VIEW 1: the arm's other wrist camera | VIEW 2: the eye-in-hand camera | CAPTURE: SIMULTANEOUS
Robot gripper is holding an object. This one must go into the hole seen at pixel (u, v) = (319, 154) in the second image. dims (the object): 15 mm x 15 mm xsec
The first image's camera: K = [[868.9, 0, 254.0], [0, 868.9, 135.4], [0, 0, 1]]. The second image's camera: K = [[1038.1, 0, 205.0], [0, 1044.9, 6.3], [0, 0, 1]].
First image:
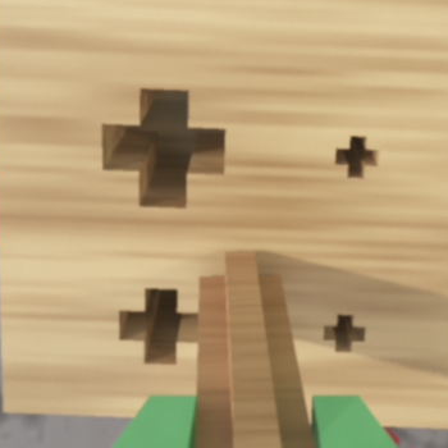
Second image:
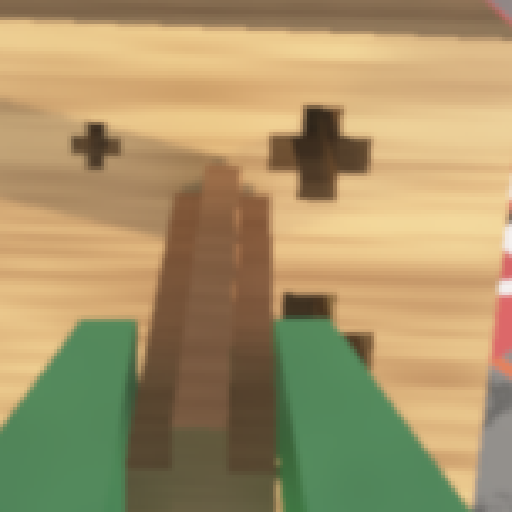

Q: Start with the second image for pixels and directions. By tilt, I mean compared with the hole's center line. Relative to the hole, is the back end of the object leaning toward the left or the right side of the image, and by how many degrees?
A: Toward the left side, 2.9 degrees

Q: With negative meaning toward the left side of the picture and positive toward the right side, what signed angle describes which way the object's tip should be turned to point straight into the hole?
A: -2.9°

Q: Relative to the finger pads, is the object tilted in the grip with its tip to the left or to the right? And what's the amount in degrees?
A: 3.0° right

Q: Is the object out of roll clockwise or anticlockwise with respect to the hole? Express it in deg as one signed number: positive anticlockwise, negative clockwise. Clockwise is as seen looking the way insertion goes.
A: 2.3

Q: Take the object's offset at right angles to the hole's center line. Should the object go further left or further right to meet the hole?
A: right

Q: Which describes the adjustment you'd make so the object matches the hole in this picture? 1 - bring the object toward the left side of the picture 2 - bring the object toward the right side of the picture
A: 2

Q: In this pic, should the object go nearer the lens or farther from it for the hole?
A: Nearer

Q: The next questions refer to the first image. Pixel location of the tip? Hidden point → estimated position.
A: (239, 289)

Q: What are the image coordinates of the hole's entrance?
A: (160, 326)

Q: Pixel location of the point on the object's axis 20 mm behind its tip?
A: (244, 340)

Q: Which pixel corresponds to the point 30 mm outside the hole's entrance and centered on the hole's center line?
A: (140, 415)

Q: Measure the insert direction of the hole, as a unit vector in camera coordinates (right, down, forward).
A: [0.00, -0.25, 0.97]

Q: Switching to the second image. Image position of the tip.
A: (222, 210)

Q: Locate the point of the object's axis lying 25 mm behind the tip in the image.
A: (216, 292)

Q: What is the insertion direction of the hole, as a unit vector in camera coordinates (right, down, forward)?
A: [0.00, -0.25, 0.97]

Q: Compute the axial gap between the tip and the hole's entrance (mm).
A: 1.7

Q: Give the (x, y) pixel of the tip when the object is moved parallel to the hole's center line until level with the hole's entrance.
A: (222, 205)

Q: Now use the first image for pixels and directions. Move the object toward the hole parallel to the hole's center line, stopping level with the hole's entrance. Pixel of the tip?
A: (240, 285)

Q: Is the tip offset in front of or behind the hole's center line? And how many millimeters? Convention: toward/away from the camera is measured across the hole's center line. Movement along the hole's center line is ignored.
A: 10.6 mm in front

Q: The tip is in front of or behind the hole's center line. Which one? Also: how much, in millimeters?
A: 10.6 mm in front

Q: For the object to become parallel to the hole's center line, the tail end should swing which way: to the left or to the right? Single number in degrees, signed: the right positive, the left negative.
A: -2.9

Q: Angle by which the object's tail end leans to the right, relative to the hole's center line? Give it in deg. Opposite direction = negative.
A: 2.9
